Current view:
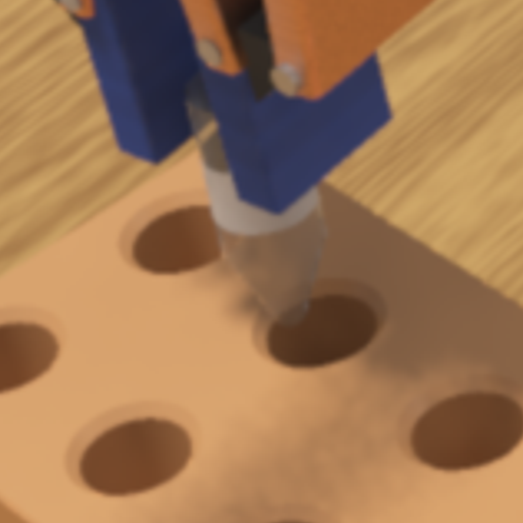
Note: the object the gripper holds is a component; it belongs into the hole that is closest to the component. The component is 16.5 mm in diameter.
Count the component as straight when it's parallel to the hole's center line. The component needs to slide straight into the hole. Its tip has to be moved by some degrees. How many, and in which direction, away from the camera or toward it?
4 degrees, away from the camera.
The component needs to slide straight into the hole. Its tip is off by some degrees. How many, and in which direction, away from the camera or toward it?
4 degrees, toward the camera.
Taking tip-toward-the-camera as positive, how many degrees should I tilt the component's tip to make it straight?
-4 degrees
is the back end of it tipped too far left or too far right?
right
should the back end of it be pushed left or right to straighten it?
left
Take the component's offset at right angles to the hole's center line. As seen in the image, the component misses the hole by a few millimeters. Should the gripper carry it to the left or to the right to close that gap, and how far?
To the right, 4 mm
